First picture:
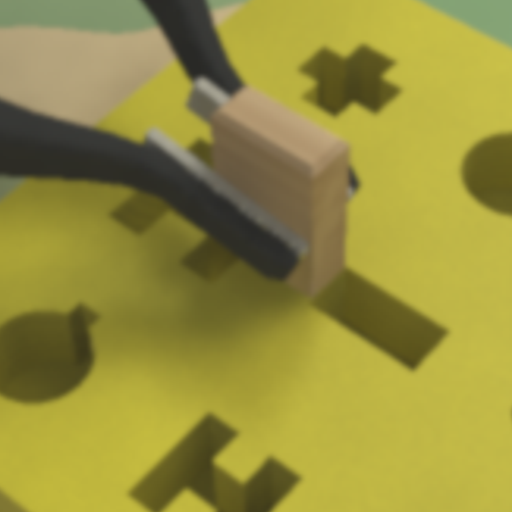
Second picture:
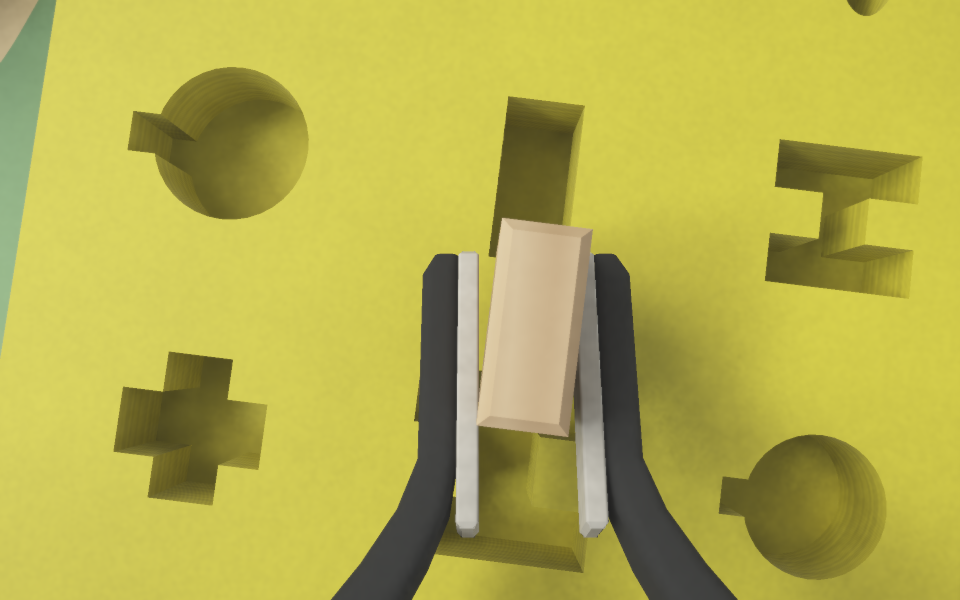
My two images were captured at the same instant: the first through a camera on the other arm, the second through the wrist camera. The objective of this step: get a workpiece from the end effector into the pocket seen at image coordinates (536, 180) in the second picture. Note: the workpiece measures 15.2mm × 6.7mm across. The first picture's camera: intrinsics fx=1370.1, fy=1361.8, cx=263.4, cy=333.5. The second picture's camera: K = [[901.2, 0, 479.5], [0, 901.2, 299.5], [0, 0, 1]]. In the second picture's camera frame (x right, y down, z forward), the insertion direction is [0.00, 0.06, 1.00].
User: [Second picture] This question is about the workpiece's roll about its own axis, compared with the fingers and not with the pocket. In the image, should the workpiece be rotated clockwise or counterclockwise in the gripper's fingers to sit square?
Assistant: counterclockwise
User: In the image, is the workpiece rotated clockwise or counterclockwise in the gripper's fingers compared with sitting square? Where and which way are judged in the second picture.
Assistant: clockwise
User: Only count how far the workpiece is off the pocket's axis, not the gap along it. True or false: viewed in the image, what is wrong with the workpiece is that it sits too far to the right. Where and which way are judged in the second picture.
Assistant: False
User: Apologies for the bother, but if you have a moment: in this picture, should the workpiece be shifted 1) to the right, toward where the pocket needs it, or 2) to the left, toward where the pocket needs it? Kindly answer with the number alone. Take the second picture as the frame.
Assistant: 1
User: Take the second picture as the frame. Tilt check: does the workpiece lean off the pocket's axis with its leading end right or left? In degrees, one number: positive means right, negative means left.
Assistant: 0
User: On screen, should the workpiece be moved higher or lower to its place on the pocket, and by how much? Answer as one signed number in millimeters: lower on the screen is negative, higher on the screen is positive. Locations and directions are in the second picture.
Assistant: +15.2 mm
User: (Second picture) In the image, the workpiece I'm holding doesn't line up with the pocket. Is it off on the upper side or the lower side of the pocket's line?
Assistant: lower
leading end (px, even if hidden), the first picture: (281, 256)
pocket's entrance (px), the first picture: (378, 317)
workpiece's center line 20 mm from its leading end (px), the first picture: (279, 148)
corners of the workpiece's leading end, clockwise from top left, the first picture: (228, 242), (253, 220), (335, 271), (310, 295)
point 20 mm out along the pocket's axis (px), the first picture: (387, 211)
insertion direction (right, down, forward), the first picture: [0.02, 0.58, 0.81]
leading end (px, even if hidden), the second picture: (520, 334)
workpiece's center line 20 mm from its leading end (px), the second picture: (532, 327)
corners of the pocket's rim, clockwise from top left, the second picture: (508, 96), (585, 105), (565, 266), (488, 256)
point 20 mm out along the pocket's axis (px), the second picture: (553, 130)
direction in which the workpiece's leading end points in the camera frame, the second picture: [0.00, 0.06, 1.00]
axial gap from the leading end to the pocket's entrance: 0.1 mm
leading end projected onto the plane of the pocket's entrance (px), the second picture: (520, 334)
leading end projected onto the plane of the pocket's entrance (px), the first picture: (281, 257)
